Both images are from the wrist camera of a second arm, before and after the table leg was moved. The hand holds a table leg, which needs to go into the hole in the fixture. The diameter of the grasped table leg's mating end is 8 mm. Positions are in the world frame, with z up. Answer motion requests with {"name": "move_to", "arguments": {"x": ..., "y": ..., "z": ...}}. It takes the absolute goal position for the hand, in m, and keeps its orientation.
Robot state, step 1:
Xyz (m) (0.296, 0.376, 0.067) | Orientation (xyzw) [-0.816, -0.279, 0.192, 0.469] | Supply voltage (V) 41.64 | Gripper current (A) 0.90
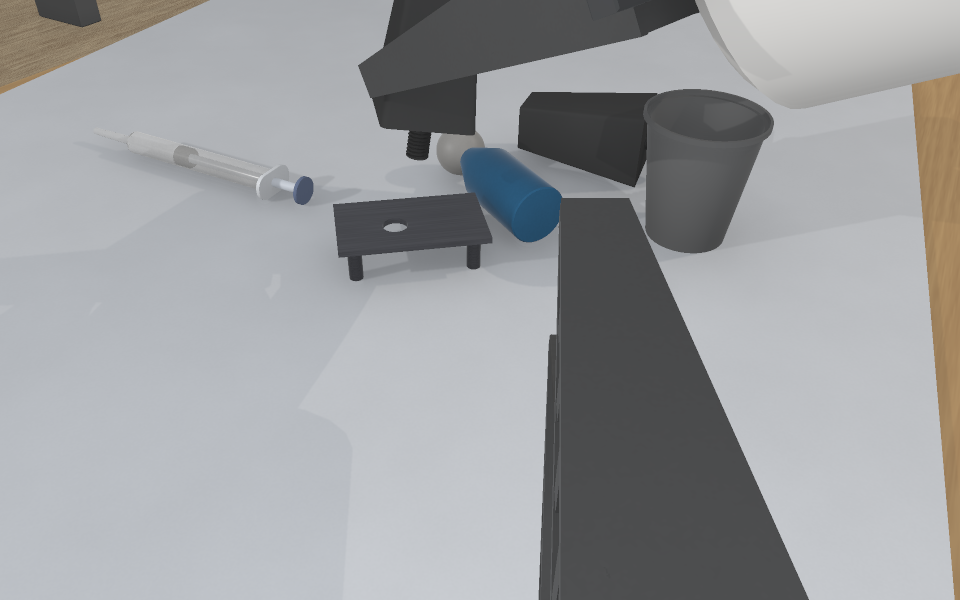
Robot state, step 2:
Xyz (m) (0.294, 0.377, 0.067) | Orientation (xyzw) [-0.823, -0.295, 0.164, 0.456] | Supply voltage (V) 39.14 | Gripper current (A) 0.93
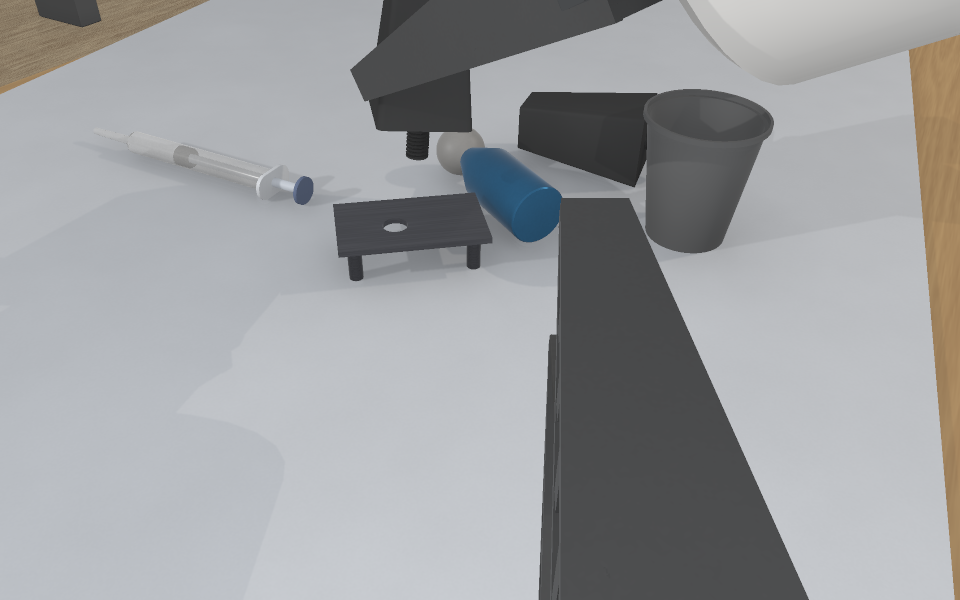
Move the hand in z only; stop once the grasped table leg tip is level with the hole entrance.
{"name": "move_to", "arguments": {"x": 0.294, "y": 0.377, "z": 0.044}}
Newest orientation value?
[-0.823, -0.295, 0.164, 0.456]
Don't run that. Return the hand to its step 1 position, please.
{"name": "move_to", "arguments": {"x": 0.296, "y": 0.376, "z": 0.067}}
